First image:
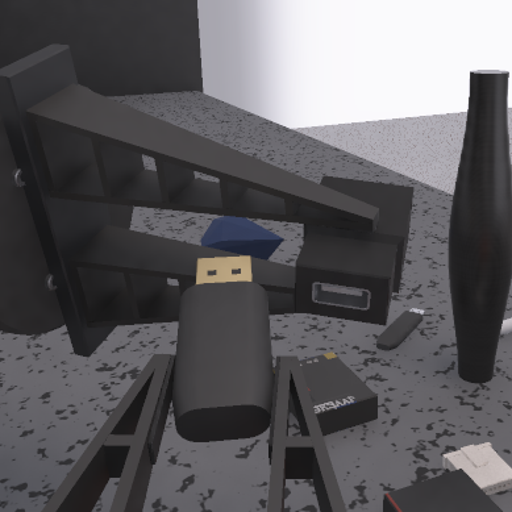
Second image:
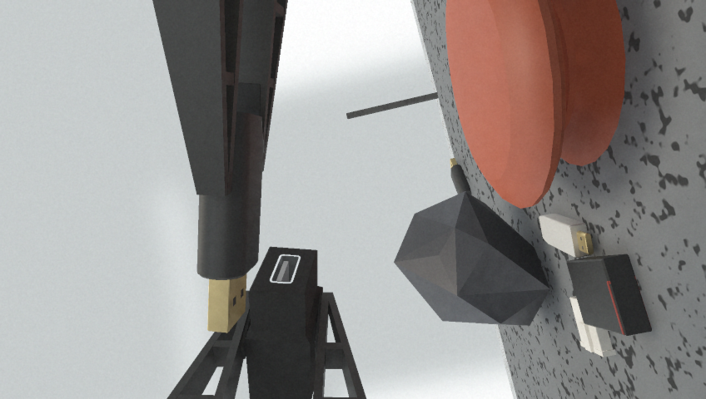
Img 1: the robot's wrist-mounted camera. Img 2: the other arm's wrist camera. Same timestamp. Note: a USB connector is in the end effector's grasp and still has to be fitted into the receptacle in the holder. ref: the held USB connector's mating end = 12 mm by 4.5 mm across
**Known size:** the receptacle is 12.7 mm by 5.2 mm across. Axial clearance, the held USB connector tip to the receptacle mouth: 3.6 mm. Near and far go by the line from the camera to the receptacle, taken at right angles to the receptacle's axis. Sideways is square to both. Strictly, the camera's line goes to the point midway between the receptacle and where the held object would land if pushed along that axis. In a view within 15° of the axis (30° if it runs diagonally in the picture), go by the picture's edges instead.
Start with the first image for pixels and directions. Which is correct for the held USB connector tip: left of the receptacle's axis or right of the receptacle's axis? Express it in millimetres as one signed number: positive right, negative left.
-27.6

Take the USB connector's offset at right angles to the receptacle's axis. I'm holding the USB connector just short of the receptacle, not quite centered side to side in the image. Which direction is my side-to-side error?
Leftward.

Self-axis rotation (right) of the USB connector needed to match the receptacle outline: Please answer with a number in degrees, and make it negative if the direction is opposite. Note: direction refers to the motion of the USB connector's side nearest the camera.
0
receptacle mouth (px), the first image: [341, 296]
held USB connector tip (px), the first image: [224, 264]
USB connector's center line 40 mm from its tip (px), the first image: [223, 401]
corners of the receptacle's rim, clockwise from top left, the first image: [314, 283], [368, 291], [367, 308], [314, 300]
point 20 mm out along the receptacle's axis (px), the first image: [323, 356]
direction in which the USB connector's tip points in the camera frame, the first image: [-0.14, -0.53, 0.83]
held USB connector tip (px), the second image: [227, 321]
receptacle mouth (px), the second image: [285, 268]
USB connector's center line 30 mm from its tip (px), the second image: [232, 185]
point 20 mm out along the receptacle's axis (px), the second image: [283, 203]
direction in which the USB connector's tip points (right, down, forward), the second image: [-0.07, 0.99, 0.12]
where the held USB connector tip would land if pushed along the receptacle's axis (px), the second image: [228, 333]
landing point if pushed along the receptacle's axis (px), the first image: [229, 255]

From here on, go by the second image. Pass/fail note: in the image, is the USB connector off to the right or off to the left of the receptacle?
Off to the left
